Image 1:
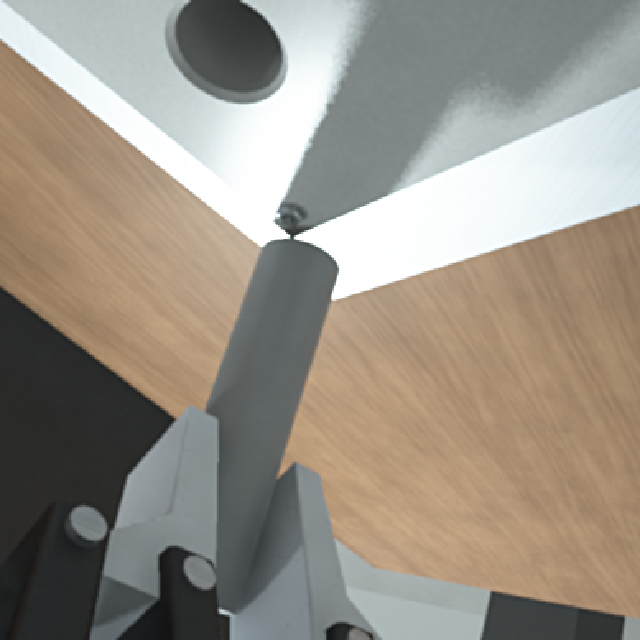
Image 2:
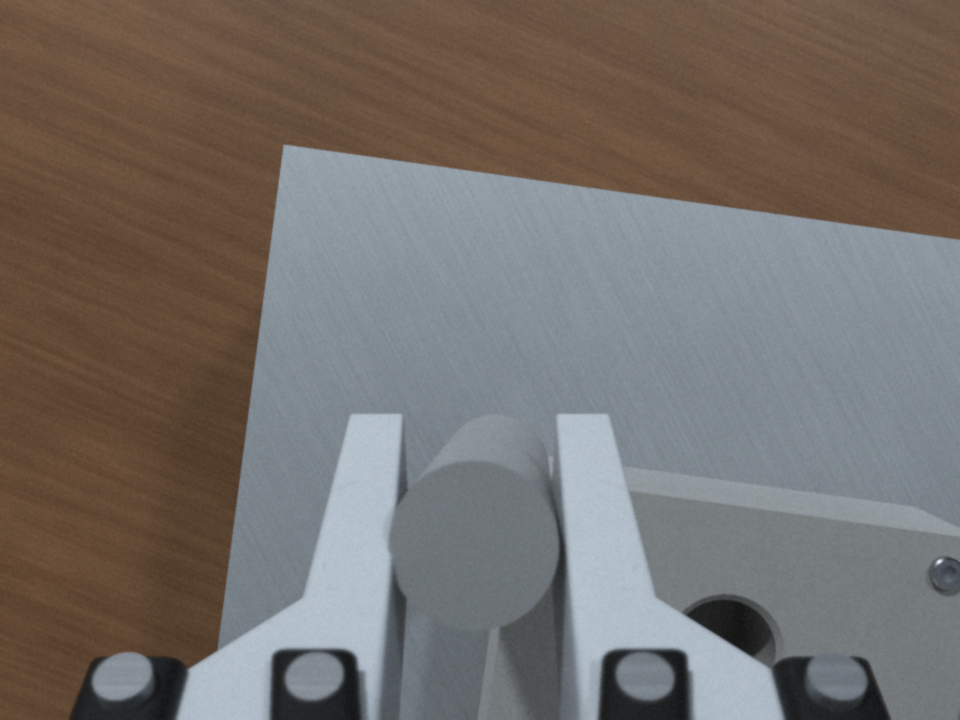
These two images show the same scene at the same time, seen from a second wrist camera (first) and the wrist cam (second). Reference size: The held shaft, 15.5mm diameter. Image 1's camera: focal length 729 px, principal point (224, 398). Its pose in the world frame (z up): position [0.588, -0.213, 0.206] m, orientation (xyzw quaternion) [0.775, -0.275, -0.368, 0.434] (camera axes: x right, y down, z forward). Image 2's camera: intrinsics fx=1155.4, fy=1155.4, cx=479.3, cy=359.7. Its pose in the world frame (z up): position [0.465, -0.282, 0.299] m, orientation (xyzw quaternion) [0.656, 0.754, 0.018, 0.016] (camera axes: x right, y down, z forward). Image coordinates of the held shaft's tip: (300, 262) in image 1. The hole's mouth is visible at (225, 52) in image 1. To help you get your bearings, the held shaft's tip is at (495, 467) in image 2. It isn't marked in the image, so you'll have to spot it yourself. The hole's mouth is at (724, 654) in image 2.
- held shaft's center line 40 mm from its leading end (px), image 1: (235, 459)
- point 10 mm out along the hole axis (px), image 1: (200, 105)
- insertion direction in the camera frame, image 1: [0.33, -0.87, 0.35]
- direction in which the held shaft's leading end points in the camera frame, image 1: [0.31, -0.90, 0.31]
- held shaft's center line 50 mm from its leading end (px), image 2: (480, 520)
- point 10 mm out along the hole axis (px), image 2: (739, 675)
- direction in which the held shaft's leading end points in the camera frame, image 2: [0.05, -0.02, 1.00]
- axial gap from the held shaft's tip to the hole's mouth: 2.1 mm
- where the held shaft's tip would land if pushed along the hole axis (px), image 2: (495, 465)
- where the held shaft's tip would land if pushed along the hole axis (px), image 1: (303, 252)
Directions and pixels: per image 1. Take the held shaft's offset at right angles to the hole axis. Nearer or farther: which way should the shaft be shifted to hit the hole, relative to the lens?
Nearer
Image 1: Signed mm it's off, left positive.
-23.4 mm
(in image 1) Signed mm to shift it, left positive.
23.4 mm
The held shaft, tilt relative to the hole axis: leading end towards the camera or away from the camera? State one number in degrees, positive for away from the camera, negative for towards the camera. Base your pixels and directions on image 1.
-2
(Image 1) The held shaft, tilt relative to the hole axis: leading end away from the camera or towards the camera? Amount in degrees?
towards, 2°
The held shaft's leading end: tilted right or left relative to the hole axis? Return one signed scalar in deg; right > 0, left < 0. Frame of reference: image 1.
-2
